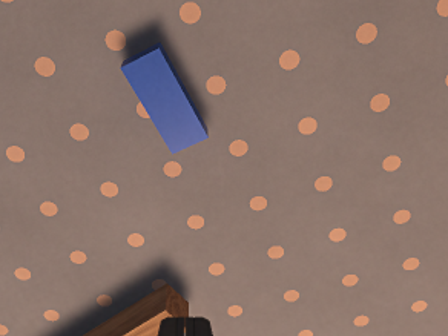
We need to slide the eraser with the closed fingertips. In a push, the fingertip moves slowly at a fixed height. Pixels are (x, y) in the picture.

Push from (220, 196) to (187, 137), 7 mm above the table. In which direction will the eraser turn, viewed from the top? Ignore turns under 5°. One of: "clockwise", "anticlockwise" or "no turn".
no turn
